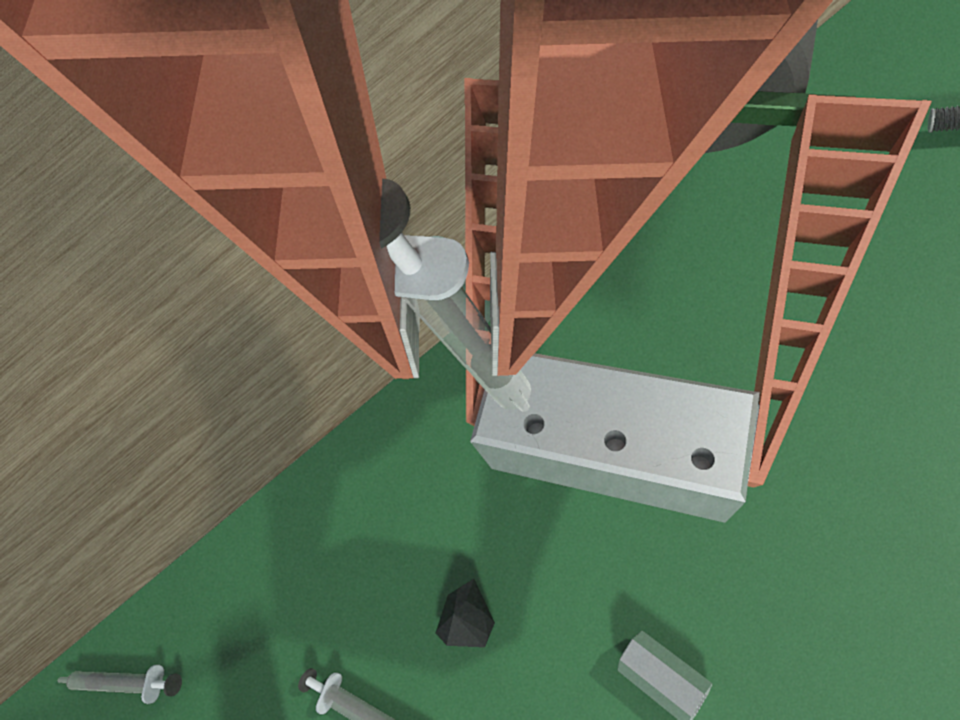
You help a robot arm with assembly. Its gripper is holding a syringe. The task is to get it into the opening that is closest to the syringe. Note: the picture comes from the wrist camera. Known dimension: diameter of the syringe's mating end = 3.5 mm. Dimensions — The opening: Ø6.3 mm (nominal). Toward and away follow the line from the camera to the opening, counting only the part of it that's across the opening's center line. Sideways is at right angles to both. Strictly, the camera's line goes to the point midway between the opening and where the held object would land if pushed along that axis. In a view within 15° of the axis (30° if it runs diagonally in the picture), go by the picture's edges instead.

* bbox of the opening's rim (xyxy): [523, 413, 544, 434]
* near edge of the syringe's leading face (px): (526, 411)
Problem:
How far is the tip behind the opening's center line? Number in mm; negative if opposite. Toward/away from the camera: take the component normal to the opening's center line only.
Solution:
-0.3
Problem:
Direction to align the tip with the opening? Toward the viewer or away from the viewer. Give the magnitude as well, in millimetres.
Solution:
away, 0.3 mm
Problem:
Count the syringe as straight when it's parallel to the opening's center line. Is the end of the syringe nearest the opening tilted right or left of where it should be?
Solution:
right
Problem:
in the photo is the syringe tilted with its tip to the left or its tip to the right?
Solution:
right
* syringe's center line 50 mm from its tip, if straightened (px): (490, 326)
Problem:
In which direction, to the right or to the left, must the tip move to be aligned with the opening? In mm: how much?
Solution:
right, 0.6 mm
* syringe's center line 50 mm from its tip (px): (464, 331)
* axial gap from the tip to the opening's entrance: 17.7 mm
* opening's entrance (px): (533, 424)
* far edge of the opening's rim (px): (529, 414)
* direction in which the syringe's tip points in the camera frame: [0.30, 0.37, 0.88]
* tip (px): (524, 406)
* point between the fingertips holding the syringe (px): (455, 342)
